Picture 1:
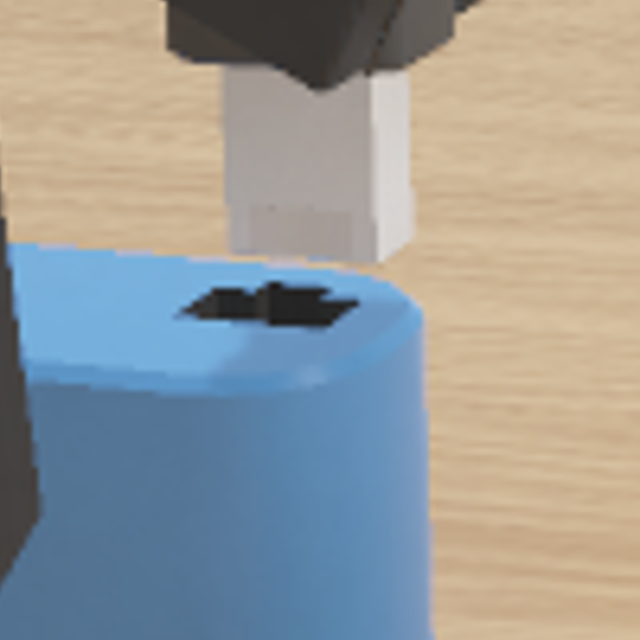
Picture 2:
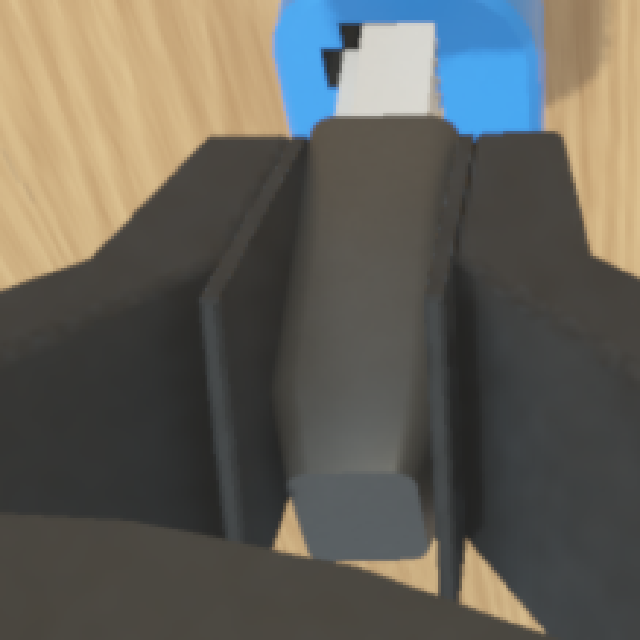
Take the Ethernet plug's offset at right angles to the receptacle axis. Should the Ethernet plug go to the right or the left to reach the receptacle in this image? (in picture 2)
The left

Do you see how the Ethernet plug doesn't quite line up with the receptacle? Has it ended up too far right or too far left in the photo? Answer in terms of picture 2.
It's ended up too far right.

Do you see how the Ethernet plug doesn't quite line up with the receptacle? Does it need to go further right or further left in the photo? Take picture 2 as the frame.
It needs to go further left.

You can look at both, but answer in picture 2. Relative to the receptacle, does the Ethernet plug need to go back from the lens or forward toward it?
Back from the lens, 6.5 mm.

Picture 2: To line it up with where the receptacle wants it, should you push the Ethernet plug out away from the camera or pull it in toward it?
Push out
